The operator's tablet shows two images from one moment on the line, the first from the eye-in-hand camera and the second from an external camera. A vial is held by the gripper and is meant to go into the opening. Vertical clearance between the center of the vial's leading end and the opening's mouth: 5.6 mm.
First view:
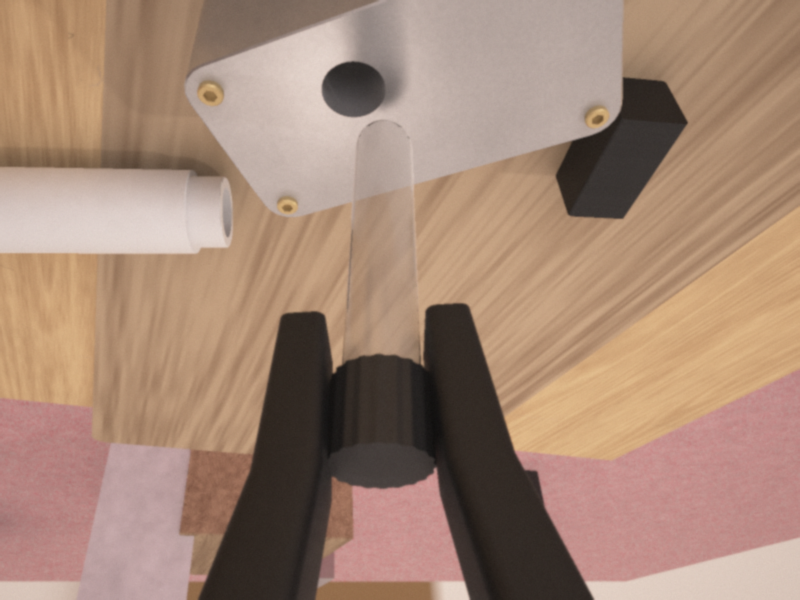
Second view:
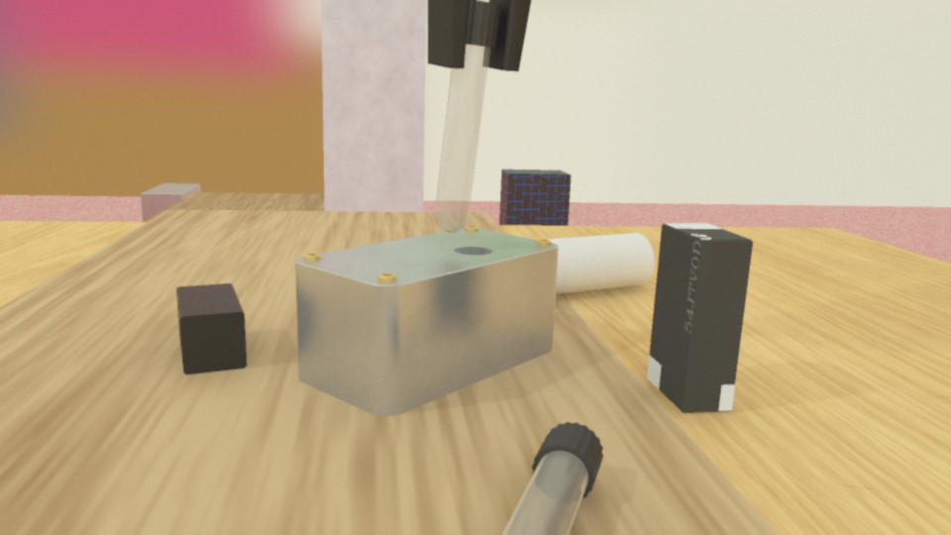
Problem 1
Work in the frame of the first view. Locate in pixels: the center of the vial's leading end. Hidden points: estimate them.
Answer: (384, 132)
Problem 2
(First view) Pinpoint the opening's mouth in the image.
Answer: (353, 90)
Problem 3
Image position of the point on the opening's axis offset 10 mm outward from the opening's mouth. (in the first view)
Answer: (355, 123)
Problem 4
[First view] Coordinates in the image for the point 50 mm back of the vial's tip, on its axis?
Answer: (381, 331)
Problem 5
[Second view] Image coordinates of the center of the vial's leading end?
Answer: (449, 231)
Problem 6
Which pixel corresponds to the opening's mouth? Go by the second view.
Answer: (473, 250)
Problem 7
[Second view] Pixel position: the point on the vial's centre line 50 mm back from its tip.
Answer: (468, 74)
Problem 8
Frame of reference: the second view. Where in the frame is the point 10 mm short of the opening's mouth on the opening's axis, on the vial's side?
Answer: (474, 220)
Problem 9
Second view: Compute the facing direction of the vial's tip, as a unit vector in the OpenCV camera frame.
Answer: [-0.13, 0.95, 0.28]
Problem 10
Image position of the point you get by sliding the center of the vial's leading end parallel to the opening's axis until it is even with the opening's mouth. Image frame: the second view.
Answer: (448, 248)
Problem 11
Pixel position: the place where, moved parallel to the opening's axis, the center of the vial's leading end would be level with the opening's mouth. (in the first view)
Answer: (382, 115)
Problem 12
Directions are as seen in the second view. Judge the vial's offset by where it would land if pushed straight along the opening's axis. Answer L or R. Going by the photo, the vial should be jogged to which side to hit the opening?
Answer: R
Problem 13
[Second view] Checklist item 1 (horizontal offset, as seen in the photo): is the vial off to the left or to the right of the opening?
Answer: Left
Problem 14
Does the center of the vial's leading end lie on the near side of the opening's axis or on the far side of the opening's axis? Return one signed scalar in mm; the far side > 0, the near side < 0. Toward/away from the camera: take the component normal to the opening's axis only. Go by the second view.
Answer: 2.4
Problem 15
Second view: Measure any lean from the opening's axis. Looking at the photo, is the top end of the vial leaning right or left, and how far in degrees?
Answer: Right, 6°
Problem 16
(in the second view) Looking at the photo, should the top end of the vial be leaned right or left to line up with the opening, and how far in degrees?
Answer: Left, 6°
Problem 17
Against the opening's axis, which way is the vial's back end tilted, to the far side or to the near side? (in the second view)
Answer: near side
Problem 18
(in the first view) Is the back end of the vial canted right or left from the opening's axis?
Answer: left
